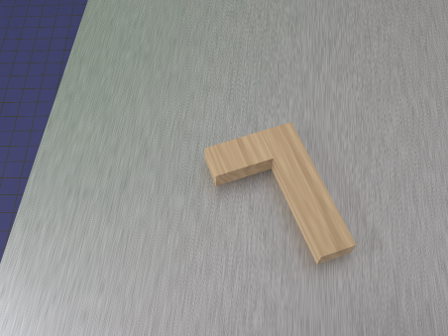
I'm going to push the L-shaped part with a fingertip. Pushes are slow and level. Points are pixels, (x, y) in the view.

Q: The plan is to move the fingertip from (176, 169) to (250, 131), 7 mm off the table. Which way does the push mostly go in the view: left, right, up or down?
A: right

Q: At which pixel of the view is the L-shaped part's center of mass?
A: (283, 179)

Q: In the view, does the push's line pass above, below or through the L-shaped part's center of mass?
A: Above it

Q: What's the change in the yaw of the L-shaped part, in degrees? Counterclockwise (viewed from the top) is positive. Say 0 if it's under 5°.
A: -35
